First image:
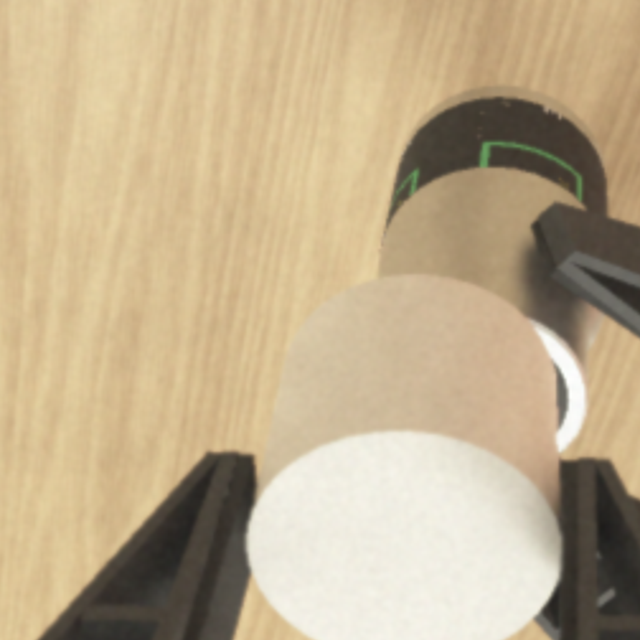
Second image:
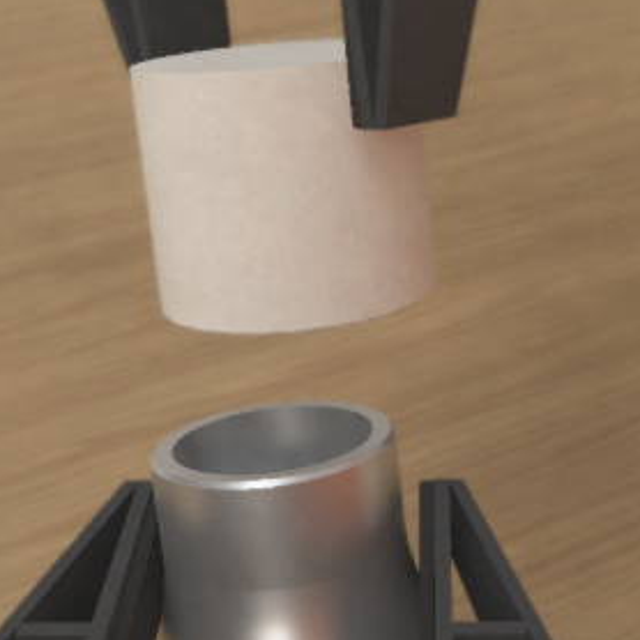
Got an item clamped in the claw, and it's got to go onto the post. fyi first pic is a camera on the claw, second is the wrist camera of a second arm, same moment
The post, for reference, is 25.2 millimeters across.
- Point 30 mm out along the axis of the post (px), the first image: x=467, y=575
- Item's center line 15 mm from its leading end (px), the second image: x=285, y=158

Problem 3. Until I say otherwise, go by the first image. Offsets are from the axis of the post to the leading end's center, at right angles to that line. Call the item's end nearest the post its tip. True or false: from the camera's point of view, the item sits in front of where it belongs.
True

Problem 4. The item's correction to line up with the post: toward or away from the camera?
Away
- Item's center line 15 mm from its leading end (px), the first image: x=412, y=477
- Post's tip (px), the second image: x=273, y=438
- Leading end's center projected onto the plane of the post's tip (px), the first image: x=429, y=324
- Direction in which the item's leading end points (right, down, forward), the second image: [0.08, 0.96, 0.26]

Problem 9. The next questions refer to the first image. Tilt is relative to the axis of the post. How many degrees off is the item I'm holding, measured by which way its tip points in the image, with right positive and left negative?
-2°

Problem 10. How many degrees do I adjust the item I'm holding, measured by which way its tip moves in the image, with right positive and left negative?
2°
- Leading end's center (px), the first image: x=420, y=386
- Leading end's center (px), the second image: x=300, y=294
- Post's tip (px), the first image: x=483, y=398
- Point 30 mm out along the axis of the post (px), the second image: x=237, y=146
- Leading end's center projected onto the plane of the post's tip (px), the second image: x=312, y=400

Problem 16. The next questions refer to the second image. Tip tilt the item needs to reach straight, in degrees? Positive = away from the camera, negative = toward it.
-2°
